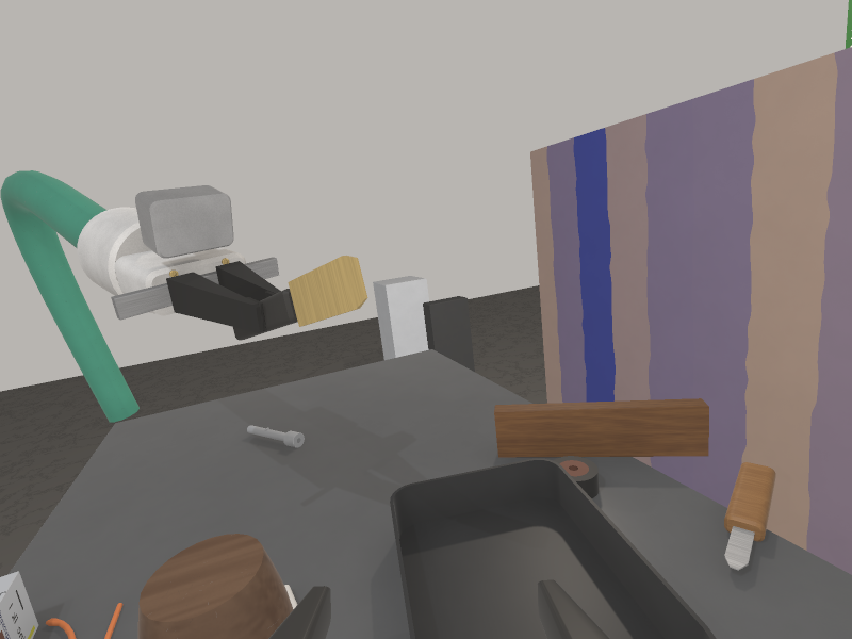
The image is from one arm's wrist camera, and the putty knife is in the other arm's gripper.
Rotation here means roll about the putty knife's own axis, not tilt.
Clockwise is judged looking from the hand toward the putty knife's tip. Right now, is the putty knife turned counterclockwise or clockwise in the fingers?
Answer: Counterclockwise

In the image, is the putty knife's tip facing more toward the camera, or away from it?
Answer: Toward

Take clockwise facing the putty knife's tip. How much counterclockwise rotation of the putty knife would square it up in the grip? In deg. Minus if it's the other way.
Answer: 8

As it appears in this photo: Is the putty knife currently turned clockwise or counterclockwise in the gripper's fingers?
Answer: Clockwise

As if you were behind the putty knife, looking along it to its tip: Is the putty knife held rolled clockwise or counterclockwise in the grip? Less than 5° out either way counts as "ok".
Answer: Counterclockwise
